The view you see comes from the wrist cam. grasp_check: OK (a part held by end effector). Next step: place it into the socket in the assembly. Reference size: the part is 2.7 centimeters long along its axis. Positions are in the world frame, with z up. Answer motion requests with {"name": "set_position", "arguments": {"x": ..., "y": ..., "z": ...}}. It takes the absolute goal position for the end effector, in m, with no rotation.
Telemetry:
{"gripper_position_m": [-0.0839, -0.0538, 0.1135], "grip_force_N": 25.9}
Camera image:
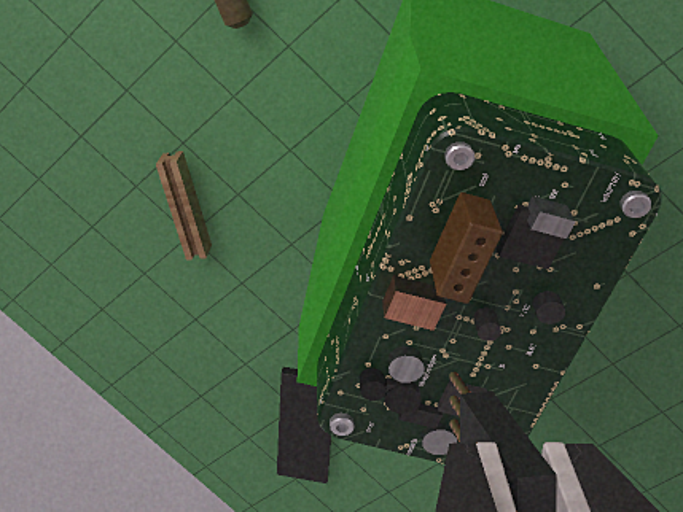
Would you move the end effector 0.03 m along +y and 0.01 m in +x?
{"name": "set_position", "arguments": {"x": -0.0739, "y": -0.0238, "z": 0.1135}}
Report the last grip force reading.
25.9 N
